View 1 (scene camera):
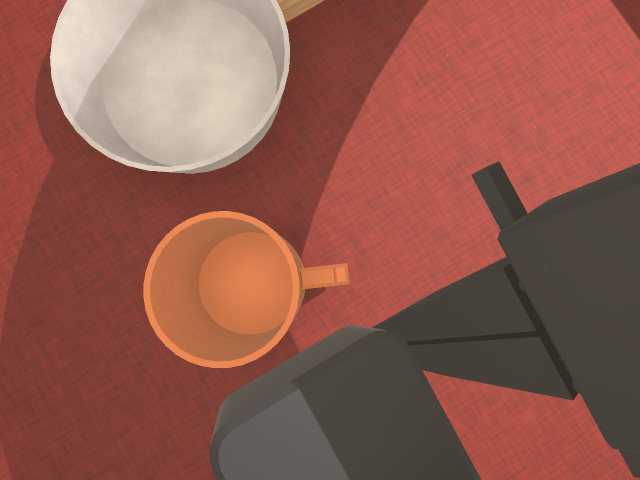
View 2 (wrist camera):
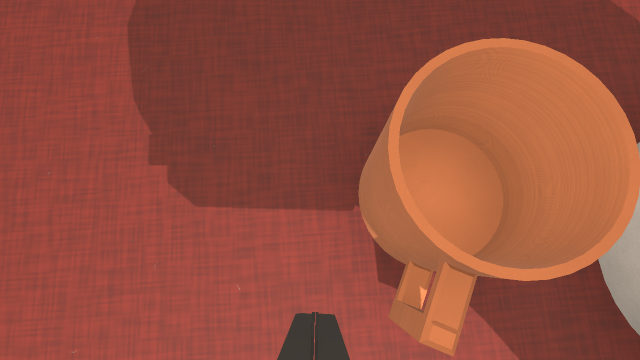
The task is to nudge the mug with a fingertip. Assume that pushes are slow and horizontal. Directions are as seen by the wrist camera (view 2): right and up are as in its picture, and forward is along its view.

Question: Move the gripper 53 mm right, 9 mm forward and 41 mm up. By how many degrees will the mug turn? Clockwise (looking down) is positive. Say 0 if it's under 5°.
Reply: 0
